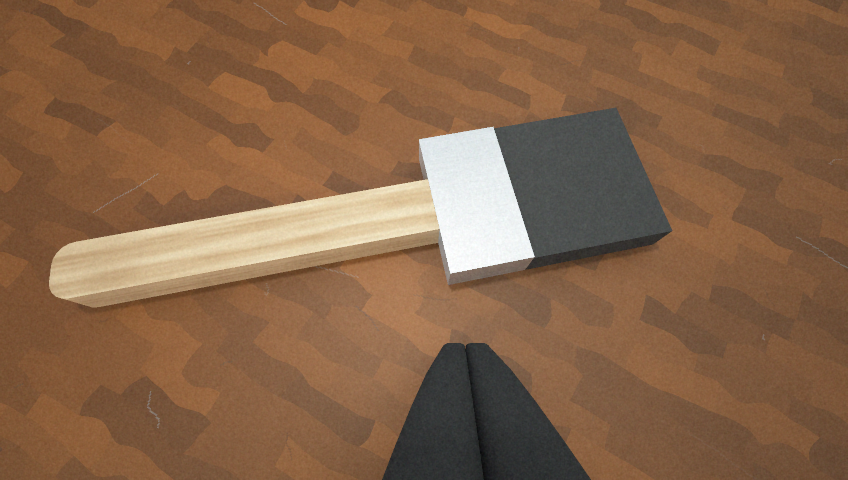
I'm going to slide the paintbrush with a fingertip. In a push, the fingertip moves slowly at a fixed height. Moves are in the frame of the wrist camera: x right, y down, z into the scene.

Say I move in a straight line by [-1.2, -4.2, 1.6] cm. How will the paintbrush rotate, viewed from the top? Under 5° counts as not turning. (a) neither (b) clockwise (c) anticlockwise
a
